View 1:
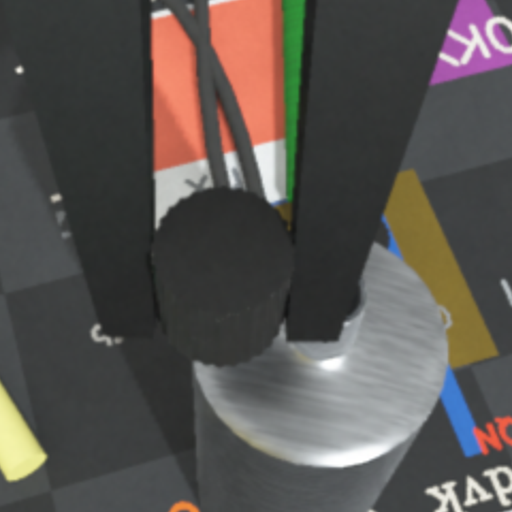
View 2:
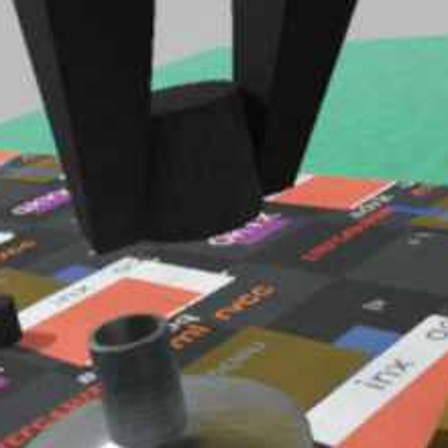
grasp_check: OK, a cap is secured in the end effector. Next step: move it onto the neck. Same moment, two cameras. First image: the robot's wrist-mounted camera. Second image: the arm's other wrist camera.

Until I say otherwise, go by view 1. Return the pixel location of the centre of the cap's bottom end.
(221, 307)
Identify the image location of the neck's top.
(331, 292)
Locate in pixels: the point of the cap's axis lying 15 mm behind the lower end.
(222, 254)
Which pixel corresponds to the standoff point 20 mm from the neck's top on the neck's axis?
(349, 222)
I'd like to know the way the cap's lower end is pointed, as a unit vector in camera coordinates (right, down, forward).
[-0.01, 0.44, 0.90]
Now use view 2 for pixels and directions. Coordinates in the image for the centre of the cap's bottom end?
(201, 219)
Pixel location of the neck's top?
(126, 330)
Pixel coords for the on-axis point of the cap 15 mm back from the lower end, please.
(178, 109)
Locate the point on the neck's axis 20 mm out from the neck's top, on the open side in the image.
(90, 174)
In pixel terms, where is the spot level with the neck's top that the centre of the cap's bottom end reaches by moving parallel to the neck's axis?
(213, 275)
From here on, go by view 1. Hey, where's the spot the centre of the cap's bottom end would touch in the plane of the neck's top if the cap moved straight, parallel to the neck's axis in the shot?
(220, 331)
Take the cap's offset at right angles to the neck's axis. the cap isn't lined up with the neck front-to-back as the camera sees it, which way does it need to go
back, away from the camera
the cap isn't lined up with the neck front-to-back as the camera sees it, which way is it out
forward, toward the camera
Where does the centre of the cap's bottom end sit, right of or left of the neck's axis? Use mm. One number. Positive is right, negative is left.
-14
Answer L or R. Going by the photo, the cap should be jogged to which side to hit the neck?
R
